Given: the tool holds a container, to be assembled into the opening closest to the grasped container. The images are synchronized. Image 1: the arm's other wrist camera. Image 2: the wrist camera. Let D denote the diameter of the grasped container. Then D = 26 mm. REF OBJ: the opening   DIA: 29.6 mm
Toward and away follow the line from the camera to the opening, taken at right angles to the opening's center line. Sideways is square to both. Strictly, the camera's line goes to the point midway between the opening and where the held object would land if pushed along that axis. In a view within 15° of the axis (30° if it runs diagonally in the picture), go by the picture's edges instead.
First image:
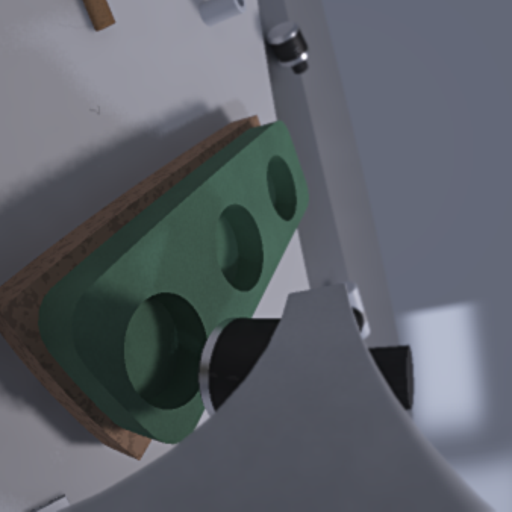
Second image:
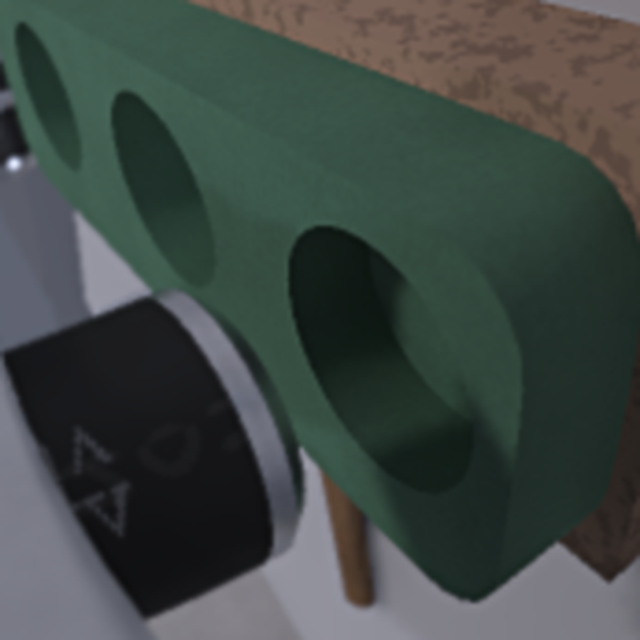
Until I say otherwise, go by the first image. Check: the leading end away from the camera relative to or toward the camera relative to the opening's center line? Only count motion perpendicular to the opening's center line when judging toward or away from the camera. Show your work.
The first image: leading end at (227, 372), opening at (171, 351)
The second image: leading end at (237, 414), opening at (372, 363)
Let g be the gap along the axis, d the offset away from the first image's camera, and s the offset downward in the first image
s ≈ 3.5 mm
In the first image it looks 12.8 mm out along the axis: 0.72 g + 0.69 d - 0.02 s = 12.8
In the second image it looks -2.1 mm across the axis (down is positive): -0.98 d + 0.2 s = -2.1
Solving: g = 15.1 mm, d = 2.9 mm
=> Away
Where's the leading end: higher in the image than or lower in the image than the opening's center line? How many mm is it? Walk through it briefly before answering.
Leading end at (227, 372), opening at (171, 351)
Gap along the axis ≈ 15.0 mm
Pushed straight in, it lands at (178, 366)
Its miss has a component of 13.8 px down in the image
Scale that way ≈ 3.92 px/mm
Offset = 13.8 / 3.92 = 3.5 mm
=> Lower, 3.5 mm
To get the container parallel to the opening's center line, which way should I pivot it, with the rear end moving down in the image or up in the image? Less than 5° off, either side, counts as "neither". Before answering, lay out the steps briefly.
Leading end at (227, 372)
30 mm back along its center line: (361, 379)
If it were straight, that would be at (360, 375)
The difference has a component of 4.8 px down in the image
At about 4.91 px/mm, that's 4.8 / 4.91 = 1.0 mm
Its rear end leans asin(1.0 / 30) = 2° that way, so its leading end points up in the image
=> neither
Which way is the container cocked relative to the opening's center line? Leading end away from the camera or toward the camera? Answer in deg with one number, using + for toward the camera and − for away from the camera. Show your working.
Leading end at (227, 372)
30 mm back along its center line: (361, 379)
If it were straight, that would be at (360, 375)
The difference has a component of 1.5 px away from the camera
At about 1.39 px/mm, that's 1.5 / 1.39 = 1.1 mm
Its rear end leans asin(1.1 / 30) = 2° that way, so its leading end points toward the camera
=> +2
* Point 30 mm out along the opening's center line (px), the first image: (282, 359)
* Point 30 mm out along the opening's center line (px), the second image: (82, 515)
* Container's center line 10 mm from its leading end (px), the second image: (131, 463)
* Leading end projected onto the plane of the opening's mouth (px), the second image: (376, 334)
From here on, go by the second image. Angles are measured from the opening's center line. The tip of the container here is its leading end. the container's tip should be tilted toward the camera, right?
yes
